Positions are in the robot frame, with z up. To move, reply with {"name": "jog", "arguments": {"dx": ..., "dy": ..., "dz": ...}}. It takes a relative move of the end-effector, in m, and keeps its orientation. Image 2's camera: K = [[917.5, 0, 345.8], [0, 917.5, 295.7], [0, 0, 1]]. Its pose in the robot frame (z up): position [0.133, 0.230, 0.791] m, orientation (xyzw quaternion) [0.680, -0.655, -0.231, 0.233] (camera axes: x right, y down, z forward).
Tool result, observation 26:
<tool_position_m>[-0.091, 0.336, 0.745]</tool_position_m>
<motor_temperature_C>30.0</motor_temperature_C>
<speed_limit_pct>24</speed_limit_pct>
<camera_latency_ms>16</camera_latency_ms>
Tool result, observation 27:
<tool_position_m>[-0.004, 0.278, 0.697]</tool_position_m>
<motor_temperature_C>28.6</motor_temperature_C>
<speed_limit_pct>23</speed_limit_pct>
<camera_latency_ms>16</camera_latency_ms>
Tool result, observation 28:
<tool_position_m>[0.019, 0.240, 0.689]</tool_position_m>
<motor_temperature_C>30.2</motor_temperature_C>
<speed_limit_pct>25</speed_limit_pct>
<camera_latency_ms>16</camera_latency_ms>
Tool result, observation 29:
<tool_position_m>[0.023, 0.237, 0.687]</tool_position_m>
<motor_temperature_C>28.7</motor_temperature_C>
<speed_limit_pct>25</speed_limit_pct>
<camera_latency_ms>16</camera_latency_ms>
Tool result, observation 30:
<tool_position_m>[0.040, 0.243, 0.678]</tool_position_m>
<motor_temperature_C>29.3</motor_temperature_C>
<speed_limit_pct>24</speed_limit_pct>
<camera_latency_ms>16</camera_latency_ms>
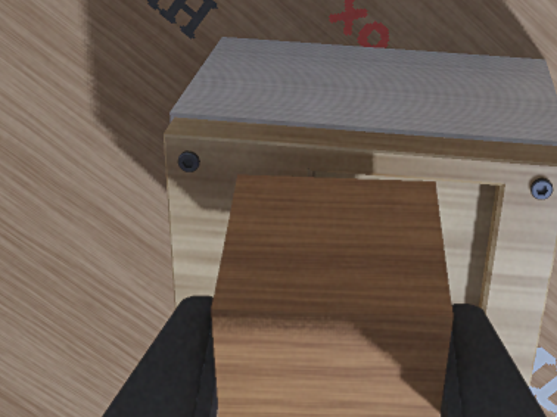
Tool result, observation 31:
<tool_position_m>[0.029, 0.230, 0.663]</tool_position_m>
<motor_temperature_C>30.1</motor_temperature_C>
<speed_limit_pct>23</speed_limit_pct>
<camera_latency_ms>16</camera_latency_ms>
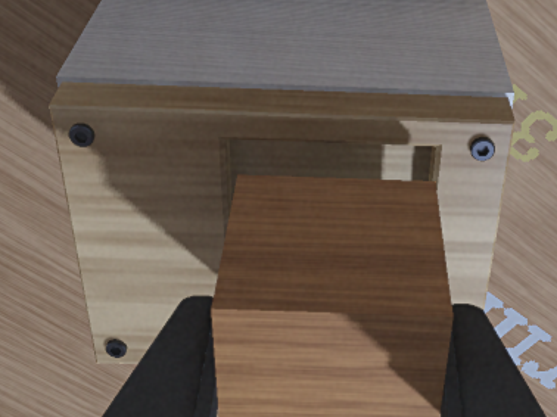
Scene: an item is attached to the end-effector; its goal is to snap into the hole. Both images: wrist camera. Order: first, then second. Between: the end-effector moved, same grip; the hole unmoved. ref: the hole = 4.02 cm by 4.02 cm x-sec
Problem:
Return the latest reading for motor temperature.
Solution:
30.1 C
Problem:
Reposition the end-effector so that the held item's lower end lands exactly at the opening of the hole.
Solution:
{"name": "jog", "arguments": {"dx": 0.000, "dy": 0.001, "dz": -0.009}}
